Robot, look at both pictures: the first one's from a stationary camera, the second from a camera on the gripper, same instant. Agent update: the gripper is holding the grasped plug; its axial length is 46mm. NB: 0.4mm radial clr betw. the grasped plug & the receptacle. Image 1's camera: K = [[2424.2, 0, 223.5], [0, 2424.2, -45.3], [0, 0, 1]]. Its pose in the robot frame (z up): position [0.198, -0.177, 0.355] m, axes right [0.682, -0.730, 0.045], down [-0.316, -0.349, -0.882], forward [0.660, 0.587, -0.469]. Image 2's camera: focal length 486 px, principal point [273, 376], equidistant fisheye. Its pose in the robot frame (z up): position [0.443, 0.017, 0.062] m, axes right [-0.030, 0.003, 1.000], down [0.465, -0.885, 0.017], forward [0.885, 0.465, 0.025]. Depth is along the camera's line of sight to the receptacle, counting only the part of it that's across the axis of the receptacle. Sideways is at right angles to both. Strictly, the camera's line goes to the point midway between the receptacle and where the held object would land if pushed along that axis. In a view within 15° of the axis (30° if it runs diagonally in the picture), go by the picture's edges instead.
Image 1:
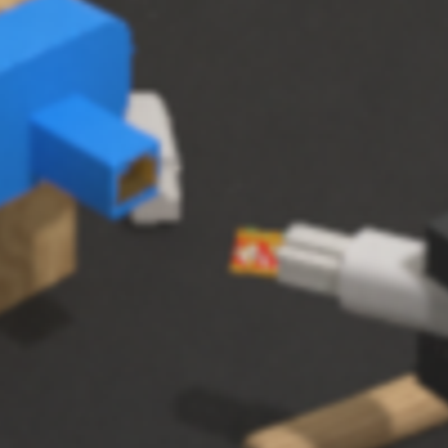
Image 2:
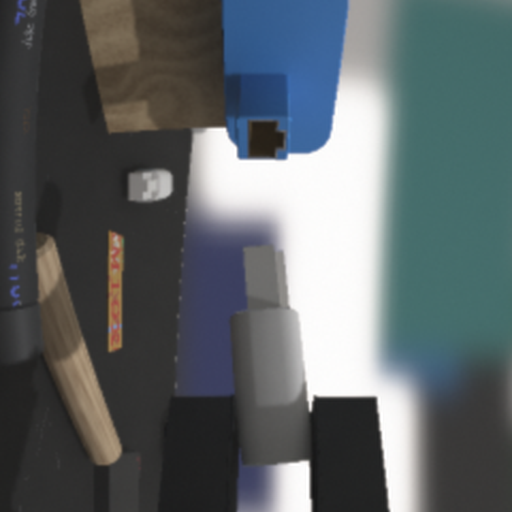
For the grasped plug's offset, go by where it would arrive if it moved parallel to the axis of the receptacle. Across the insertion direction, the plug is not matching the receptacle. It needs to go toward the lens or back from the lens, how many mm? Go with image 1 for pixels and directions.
Toward the lens, 2.8 mm.

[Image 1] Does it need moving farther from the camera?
No.

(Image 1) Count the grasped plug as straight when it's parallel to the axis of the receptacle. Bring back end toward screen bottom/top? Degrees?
Toward screen bottom, 14°

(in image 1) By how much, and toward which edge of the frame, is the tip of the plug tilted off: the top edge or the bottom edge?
14° toward the bottom edge

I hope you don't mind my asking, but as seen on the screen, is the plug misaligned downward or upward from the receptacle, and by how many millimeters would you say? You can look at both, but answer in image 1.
Upward, 2.5 mm

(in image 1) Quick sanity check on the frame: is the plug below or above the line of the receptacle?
Above

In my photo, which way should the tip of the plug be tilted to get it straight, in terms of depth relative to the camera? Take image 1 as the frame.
Away from the camera

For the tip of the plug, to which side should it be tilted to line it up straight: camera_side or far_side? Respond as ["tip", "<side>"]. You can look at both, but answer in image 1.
["tip", "far_side"]
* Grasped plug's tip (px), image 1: [289, 253]
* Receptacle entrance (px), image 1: [137, 180]
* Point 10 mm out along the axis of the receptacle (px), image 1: [170, 198]
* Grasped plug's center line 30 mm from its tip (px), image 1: [419, 285]
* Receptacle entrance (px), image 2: [262, 139]
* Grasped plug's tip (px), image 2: [259, 257]
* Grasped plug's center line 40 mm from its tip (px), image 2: [274, 435]
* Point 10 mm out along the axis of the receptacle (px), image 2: [262, 160]
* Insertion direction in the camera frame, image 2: [0.00, -0.89, 0.46]
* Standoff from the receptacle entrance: 41.4 mm
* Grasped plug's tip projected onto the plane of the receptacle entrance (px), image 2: [262, 150]
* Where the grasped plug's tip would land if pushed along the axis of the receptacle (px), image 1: [149, 174]
